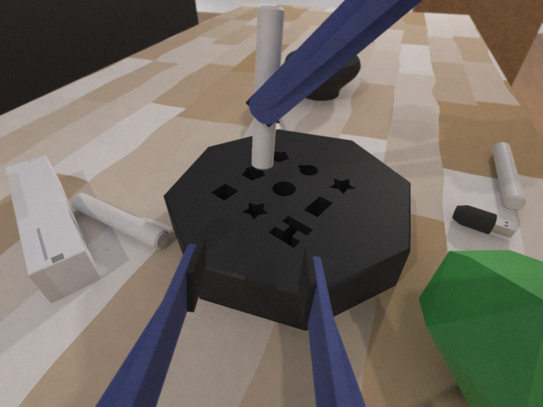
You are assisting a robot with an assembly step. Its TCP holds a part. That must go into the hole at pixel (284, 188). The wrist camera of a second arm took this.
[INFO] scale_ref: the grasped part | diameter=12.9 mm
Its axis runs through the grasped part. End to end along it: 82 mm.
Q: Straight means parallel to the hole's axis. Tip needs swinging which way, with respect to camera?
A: Away from the camera.

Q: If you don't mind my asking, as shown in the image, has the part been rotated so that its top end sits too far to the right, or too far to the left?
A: Its top end sits 4° too far to the right.

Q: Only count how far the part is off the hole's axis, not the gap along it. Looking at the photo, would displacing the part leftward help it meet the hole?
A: No

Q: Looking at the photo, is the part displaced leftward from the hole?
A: Yes
